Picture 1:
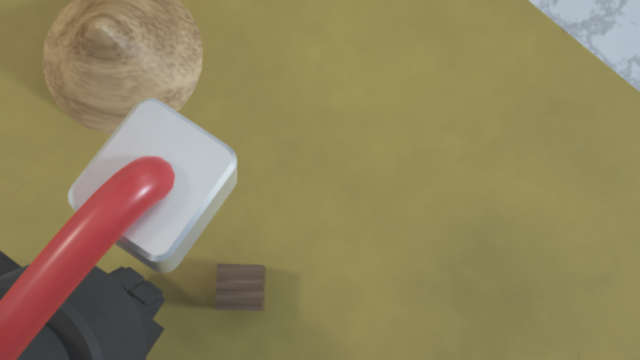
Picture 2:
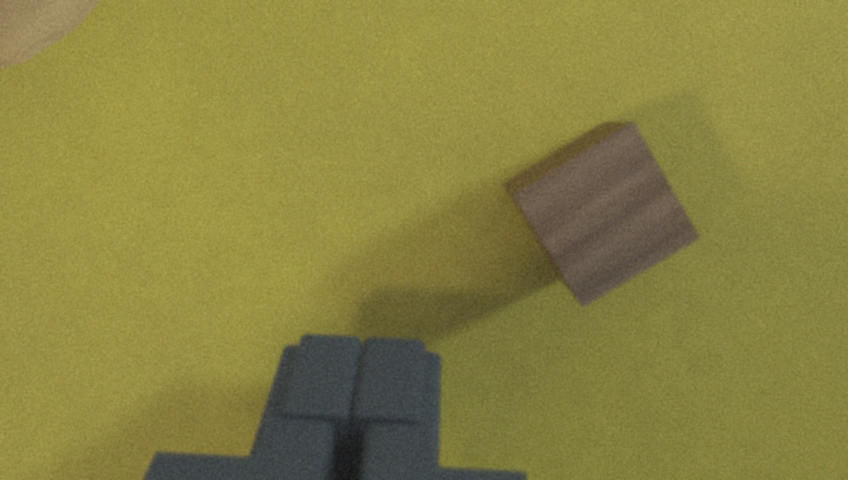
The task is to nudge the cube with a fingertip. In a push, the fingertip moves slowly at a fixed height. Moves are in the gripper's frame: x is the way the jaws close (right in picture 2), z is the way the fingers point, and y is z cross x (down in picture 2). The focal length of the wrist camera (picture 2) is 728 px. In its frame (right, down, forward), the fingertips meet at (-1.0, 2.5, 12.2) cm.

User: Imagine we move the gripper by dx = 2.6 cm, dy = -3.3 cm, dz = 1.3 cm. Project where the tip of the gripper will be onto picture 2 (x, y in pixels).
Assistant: (531, 182)

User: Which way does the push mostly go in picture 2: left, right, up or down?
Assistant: up

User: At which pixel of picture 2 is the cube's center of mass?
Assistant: (593, 208)

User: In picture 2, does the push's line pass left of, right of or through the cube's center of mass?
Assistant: Left of it

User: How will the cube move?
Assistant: It slides, and turns clockwise by about 35° (seen from above).
